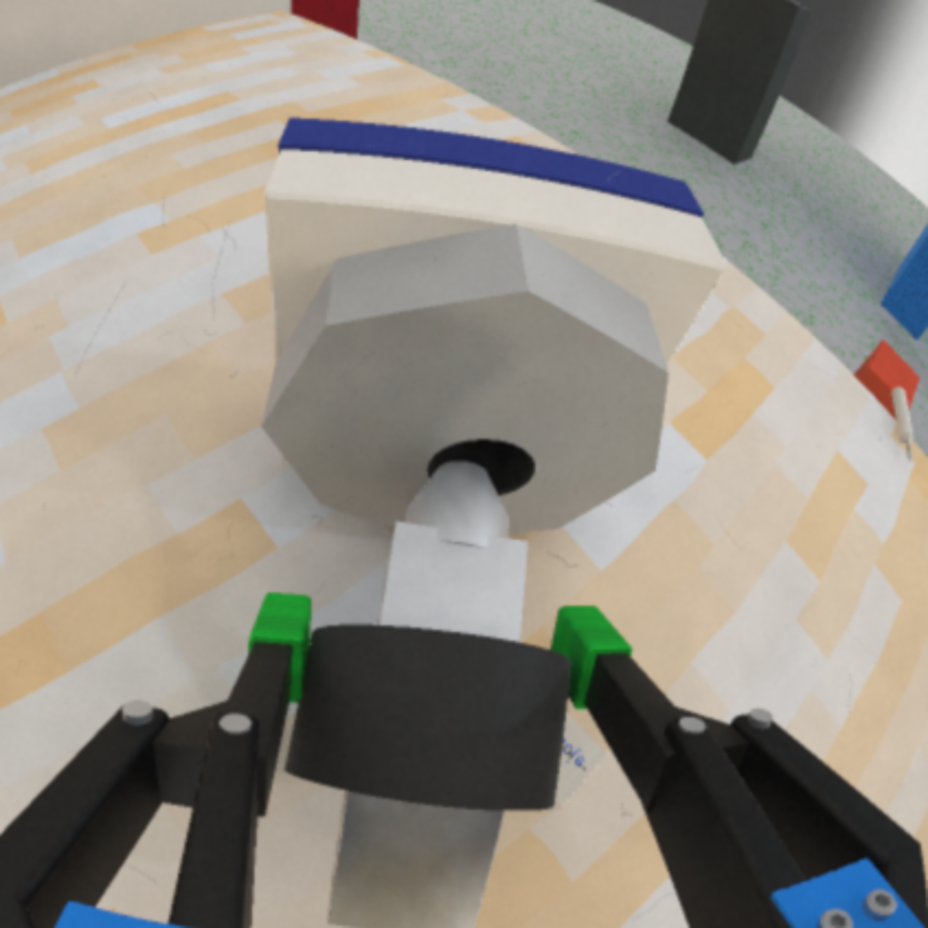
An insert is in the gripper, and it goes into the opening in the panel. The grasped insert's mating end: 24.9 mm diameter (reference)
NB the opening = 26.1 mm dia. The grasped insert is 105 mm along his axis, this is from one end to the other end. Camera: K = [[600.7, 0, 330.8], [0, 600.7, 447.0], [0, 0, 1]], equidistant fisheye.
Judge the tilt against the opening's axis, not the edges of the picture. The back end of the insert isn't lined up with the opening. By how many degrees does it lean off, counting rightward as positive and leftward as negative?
-5°
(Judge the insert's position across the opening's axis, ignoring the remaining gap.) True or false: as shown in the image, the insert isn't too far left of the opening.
False
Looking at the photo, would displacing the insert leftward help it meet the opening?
No
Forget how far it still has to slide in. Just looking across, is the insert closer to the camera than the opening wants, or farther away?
closer
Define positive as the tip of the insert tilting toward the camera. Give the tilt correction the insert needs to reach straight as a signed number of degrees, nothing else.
-6
